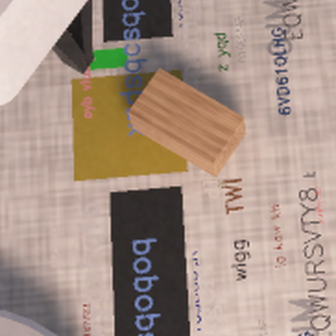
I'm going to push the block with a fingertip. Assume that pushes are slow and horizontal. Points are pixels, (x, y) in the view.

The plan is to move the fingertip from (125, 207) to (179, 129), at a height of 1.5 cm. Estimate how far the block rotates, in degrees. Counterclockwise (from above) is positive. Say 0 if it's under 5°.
0
